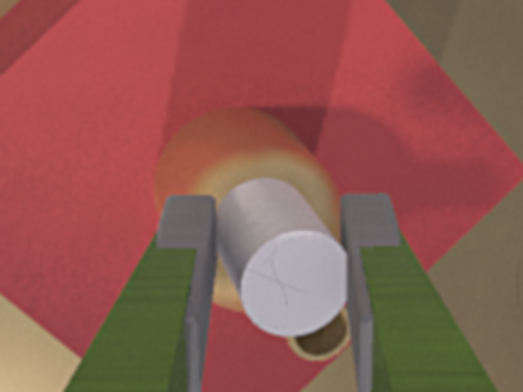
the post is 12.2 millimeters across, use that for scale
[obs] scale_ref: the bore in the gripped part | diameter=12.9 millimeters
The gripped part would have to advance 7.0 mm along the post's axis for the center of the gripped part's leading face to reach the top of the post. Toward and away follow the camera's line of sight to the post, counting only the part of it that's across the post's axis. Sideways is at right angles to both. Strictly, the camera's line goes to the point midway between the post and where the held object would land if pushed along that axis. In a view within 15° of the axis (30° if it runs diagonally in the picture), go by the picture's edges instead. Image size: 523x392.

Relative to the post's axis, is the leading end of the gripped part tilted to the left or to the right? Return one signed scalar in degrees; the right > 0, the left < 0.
0

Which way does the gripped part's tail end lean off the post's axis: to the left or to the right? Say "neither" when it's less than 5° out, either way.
neither

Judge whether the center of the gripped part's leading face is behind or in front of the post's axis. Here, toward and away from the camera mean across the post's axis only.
In front

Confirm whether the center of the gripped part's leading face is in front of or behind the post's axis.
In front

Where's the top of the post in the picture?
(321, 330)

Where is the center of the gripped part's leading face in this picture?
(260, 225)

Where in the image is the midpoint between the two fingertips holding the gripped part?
(278, 229)

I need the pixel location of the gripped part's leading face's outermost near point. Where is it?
(237, 185)

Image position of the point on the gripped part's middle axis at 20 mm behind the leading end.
(293, 278)

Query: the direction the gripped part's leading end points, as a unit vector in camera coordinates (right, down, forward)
[-0.26, -0.28, 0.92]

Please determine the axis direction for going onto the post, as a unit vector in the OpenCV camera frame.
[-0.26, -0.28, 0.93]

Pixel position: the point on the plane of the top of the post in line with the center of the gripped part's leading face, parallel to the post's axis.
(251, 209)

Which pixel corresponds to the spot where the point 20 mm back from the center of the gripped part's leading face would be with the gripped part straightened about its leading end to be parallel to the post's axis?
(293, 278)

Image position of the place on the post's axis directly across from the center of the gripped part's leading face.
(332, 350)

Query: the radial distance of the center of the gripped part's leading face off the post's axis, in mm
27.7 mm
